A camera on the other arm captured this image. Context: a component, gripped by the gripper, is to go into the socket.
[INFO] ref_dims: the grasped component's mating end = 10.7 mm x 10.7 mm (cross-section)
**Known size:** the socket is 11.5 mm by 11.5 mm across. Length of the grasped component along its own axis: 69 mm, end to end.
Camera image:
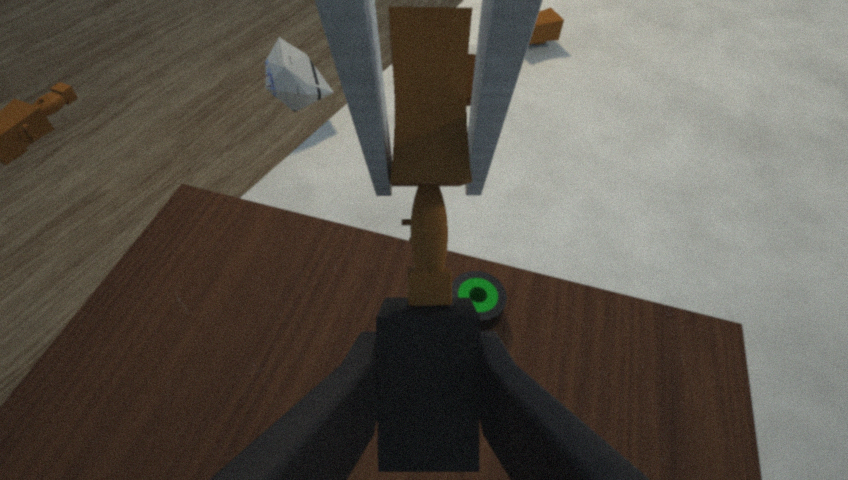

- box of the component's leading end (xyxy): [408, 297, 451, 305]
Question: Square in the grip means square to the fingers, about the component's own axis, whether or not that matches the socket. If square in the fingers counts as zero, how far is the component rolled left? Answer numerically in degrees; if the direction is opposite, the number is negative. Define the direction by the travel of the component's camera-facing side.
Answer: -4
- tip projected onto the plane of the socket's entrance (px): (429, 311)
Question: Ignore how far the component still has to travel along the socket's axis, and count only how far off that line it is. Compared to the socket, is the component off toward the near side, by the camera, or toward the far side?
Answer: Toward the near side, 8 mm.
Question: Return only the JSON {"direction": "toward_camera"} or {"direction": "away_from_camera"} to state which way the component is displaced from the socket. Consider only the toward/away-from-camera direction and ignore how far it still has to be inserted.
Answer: {"direction": "toward_camera"}
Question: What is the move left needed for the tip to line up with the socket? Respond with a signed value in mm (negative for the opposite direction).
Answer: 0
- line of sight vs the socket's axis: 79 degrees
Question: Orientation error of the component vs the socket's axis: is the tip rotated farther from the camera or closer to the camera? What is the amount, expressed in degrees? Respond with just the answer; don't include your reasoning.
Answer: 0 degrees
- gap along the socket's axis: 3 mm
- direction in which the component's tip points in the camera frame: [0.01, 1.00, 0.08]
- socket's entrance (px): (427, 305)
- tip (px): (428, 301)
